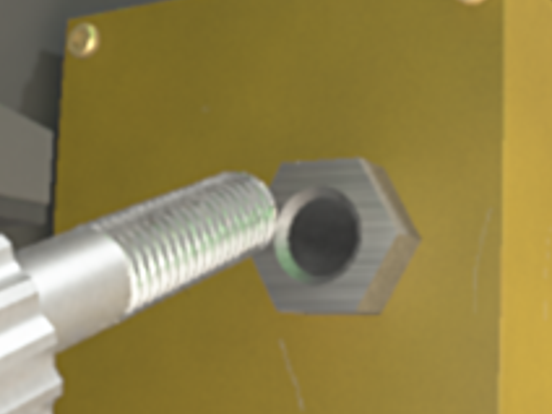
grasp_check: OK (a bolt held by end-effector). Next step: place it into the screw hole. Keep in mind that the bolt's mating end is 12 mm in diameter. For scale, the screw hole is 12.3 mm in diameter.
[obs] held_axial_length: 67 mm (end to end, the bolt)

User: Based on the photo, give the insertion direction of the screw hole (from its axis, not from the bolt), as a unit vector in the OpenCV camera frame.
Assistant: [0.43, 0.00, 0.90]
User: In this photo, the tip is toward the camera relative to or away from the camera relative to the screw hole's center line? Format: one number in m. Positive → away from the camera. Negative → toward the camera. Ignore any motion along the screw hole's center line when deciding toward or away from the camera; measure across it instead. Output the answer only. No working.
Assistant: 0.0018
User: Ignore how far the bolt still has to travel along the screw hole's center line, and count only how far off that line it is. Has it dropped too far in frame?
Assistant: No
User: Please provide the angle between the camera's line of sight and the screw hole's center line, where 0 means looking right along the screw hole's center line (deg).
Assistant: 29°
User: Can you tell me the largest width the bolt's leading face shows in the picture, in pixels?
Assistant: 83 px
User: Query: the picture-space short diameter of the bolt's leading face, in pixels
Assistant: 69 px
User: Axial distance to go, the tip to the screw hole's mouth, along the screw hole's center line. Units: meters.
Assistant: 0.0194 m
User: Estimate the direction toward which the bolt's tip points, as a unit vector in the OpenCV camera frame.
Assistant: [0.41, -0.34, 0.85]
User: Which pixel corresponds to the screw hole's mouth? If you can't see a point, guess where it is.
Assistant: (317, 235)
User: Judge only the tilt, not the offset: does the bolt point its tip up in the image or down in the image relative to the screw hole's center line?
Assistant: up
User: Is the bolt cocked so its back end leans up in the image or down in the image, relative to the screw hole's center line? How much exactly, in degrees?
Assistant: down, 19°
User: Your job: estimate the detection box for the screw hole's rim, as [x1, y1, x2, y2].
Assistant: [282, 195, 353, 275]
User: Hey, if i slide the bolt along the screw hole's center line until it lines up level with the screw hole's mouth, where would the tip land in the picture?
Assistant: (308, 228)
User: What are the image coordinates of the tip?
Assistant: (241, 212)
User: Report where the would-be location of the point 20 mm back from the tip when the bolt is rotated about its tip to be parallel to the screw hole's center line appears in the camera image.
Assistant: (155, 192)
